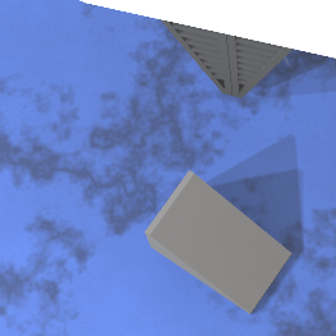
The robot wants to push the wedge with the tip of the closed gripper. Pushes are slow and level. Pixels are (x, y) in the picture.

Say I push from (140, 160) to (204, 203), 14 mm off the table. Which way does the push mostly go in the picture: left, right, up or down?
right

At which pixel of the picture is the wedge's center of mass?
(207, 237)

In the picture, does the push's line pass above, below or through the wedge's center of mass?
Above it

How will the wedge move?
It slides, and turns clockwise by about 15° (seen from above).
